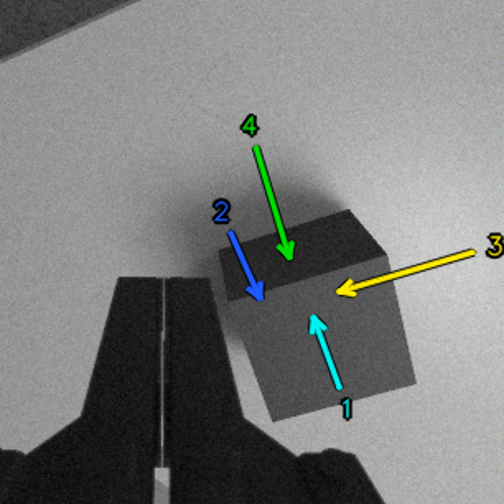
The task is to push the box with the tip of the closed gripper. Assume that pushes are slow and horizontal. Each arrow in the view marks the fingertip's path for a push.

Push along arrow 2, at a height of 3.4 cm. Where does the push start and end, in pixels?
From [230, 232] to [259, 297]

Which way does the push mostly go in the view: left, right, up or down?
down

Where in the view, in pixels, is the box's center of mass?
[311, 313]

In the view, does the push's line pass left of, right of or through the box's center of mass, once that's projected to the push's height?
Left of it

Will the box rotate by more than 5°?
Yes
